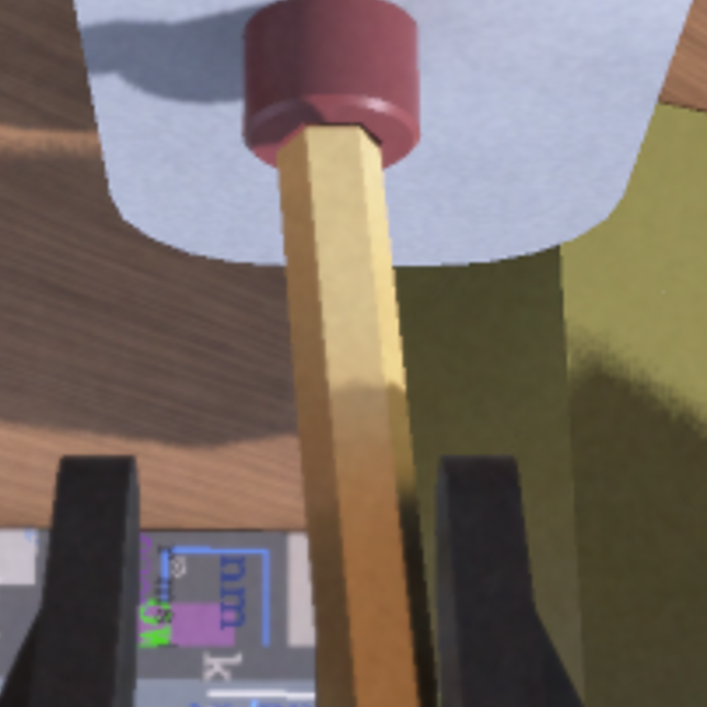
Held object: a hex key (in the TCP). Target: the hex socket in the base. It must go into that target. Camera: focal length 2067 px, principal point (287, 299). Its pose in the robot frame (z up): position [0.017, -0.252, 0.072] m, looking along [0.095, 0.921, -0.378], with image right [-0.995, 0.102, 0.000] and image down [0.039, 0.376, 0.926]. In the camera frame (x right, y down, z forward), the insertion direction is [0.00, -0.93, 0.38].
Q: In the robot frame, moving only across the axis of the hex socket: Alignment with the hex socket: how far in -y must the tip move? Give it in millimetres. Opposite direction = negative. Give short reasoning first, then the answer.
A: Move right ≈ 0.2 mm, along [-1.00, 0.08, 0.00]
Move away from the camera ≈ 4.0 mm, along [0.08, 1.00, 0.00]
y: 0.2 × 0.08 + 4.0 × 1.0 = 4.0 mm
Answer: -4.0

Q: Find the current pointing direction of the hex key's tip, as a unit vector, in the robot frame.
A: [0.08, 0.08, -0.99]

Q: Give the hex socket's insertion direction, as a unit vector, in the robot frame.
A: [0.00, 0.00, -1.00]

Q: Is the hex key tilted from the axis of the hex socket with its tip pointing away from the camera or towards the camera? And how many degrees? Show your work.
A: If it were straight, the hex key would be seen about 64° from end-on
It's seen about 59° from end-on
Its tail end leans 64 - 59 = 5° towards the camera, so its tip points away from the camera
Answer: Away, 5°

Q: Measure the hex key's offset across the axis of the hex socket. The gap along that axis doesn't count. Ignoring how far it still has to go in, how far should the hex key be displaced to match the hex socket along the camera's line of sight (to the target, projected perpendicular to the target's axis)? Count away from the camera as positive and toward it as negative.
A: +4.0 mm

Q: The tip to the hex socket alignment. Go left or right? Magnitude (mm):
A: Right, 0.2 mm

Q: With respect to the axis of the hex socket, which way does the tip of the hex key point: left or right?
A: Left

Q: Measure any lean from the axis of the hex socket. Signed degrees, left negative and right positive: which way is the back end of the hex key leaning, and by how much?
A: +4°
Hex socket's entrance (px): (331, 142)
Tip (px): (327, 146)
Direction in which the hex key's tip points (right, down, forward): [-0.07, -0.89, 0.46]
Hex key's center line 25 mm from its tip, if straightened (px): (331, 609)
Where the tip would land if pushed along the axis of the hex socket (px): (327, 109)
